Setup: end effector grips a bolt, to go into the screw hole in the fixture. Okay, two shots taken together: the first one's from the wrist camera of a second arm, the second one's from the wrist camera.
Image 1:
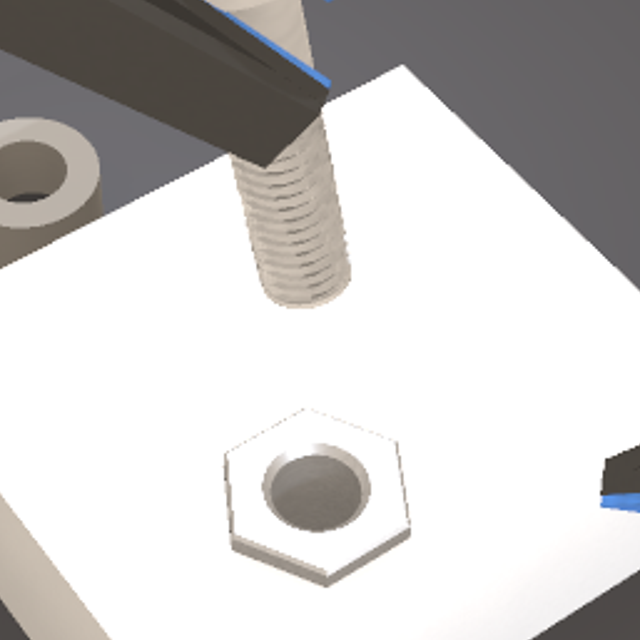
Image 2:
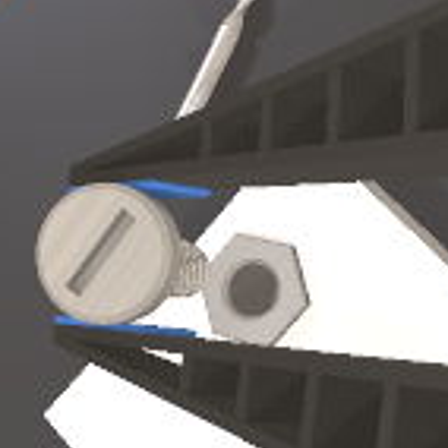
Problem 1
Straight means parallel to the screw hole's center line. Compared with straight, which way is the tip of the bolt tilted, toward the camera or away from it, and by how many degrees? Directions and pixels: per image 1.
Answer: Toward the camera, 3.0°
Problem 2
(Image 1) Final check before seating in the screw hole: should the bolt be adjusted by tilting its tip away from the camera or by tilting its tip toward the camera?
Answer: It should be adjusted by tilting its tip 3.0° away from the camera.
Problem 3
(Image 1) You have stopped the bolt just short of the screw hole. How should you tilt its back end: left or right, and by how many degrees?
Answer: Right, 10.3°
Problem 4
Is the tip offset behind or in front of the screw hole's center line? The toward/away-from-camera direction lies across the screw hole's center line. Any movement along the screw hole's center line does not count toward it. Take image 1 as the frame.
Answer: In front
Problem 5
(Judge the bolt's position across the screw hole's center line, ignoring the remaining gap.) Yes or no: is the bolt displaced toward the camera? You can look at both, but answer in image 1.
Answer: Yes
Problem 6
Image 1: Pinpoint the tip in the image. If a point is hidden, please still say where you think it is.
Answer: (306, 277)
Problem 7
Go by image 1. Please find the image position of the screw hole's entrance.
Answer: (316, 487)
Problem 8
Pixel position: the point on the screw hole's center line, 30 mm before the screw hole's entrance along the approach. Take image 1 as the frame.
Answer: (327, 285)
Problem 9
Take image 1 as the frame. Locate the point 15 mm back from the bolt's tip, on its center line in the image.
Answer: (277, 144)
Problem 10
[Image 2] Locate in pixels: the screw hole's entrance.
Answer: (250, 290)
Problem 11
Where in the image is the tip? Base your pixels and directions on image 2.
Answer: (183, 269)
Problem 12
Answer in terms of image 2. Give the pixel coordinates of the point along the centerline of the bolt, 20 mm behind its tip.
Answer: (147, 262)
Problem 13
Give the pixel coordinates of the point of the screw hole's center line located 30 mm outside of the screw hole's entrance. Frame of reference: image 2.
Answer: (178, 279)
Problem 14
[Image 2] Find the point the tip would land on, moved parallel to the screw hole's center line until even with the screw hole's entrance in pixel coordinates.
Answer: (260, 283)
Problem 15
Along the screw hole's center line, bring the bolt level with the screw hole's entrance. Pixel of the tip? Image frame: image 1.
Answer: (298, 493)
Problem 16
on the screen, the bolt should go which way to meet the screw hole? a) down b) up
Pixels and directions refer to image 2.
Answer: a
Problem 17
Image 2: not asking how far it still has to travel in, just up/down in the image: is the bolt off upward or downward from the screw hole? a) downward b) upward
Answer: b
